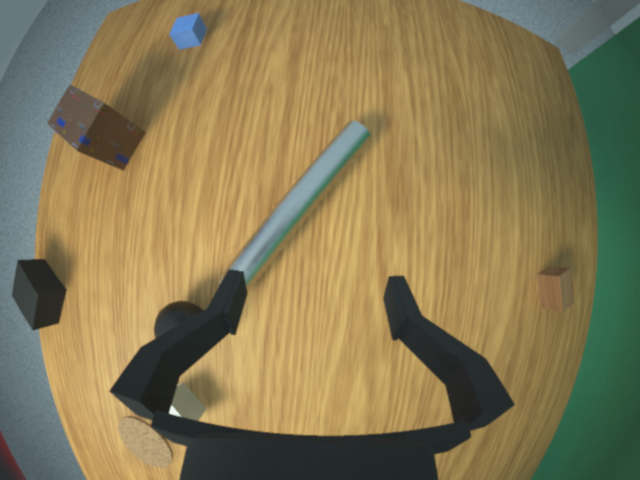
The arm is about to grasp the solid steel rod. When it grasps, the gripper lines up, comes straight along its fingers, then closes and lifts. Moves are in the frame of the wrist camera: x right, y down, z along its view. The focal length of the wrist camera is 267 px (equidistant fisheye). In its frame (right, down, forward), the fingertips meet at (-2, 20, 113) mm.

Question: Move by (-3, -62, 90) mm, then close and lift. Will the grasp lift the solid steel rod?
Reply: No

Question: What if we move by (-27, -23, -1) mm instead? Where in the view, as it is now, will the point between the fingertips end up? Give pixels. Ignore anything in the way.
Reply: (253, 230)

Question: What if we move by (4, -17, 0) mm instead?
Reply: (326, 246)
